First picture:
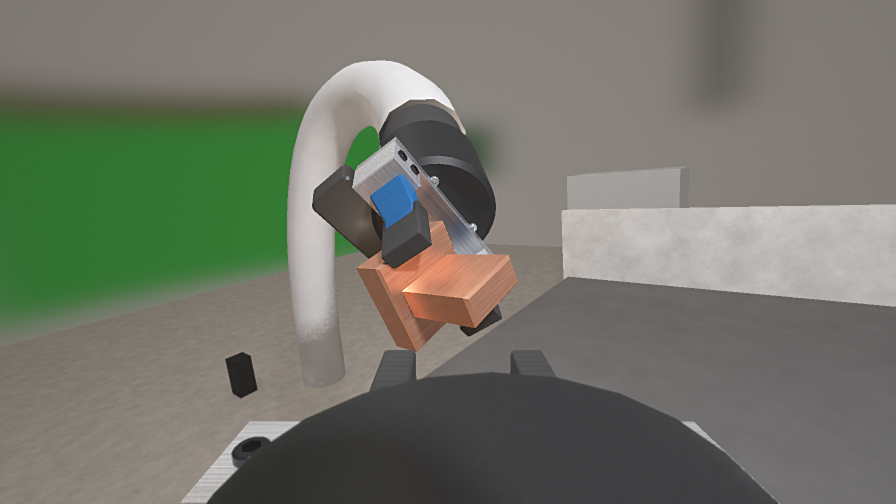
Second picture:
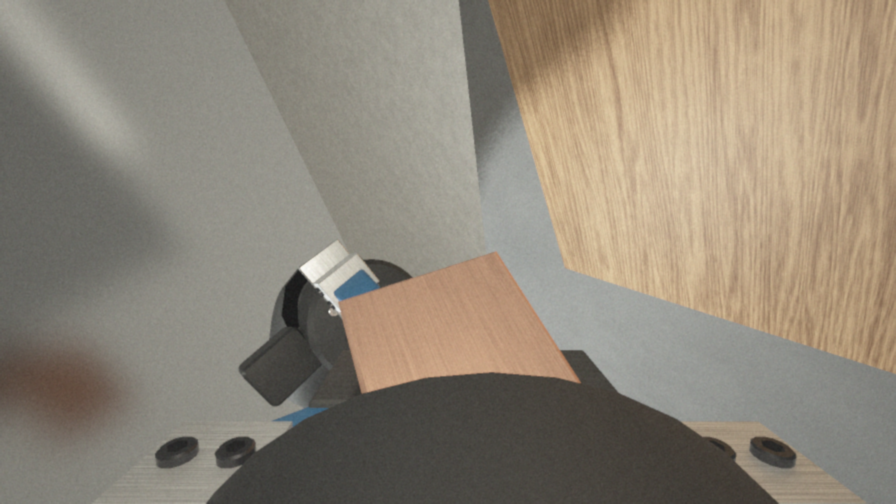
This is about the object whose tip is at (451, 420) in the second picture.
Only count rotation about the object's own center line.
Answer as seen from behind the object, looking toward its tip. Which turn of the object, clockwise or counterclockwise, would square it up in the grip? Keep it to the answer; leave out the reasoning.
clockwise
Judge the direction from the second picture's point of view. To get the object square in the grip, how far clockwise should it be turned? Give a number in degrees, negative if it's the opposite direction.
22
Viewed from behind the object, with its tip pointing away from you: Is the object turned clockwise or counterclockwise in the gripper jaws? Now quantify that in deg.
counterclockwise, 22°
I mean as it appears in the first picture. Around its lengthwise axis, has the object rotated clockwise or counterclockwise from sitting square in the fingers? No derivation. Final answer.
clockwise
